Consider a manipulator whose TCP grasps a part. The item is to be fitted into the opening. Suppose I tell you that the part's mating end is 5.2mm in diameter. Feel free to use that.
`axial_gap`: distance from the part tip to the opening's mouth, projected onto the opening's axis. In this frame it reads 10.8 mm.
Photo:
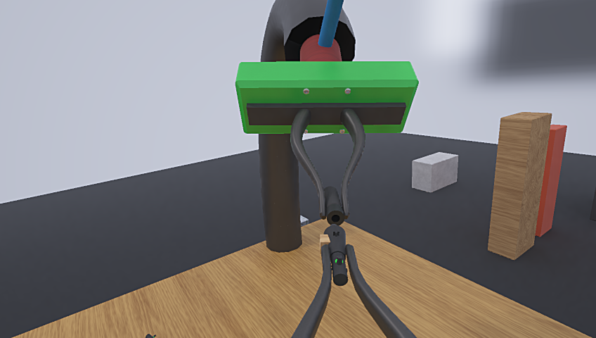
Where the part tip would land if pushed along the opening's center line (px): (331, 218)
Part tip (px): (333, 227)
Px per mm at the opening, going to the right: 1.6
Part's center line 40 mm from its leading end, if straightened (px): (342, 269)
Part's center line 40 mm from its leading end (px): (339, 269)
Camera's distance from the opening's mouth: 21.1 cm
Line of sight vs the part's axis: 31°
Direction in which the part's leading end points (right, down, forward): [0.04, -0.35, 0.94]
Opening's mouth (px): (335, 218)
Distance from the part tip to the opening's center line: 2.5 mm
